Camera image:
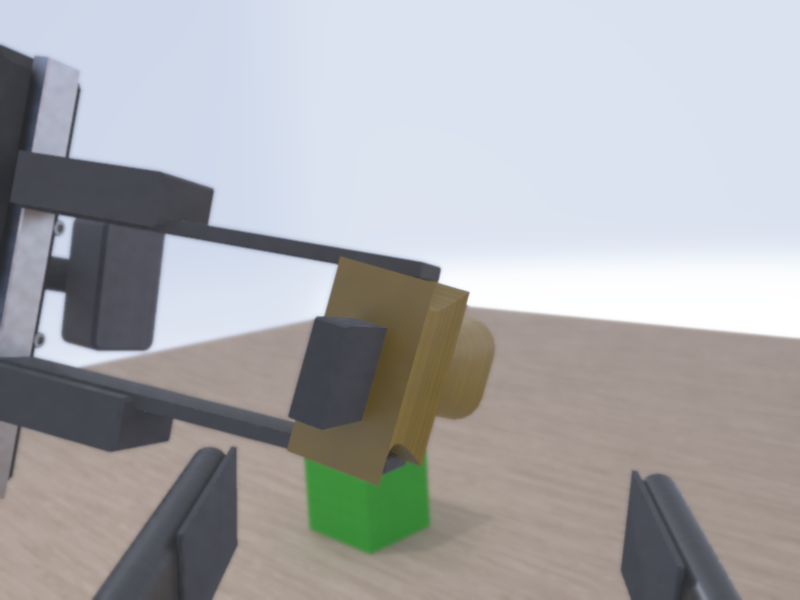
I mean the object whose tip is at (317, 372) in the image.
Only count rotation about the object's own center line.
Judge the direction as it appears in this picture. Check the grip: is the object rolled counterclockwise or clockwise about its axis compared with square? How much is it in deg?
Clockwise, 6°
